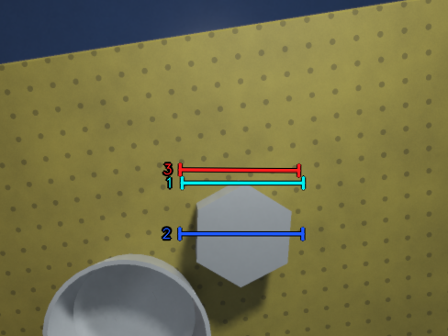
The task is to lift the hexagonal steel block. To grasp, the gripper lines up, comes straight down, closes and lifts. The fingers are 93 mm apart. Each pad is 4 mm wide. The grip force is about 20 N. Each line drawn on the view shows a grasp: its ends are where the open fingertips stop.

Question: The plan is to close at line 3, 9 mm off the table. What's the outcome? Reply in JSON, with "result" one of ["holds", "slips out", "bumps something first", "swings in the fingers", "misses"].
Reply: {"result": "misses"}
